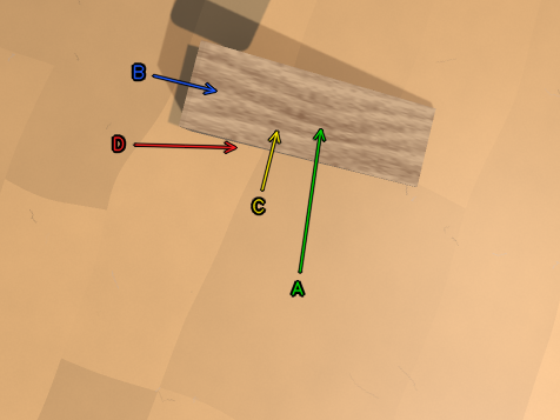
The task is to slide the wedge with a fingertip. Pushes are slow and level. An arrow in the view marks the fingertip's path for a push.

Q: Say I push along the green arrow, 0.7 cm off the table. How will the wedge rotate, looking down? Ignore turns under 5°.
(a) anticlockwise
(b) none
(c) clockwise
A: a

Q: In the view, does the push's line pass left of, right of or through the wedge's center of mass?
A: Right of it

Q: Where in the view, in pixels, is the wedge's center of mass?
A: [282, 110]

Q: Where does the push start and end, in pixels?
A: From [300, 271] to [320, 130]
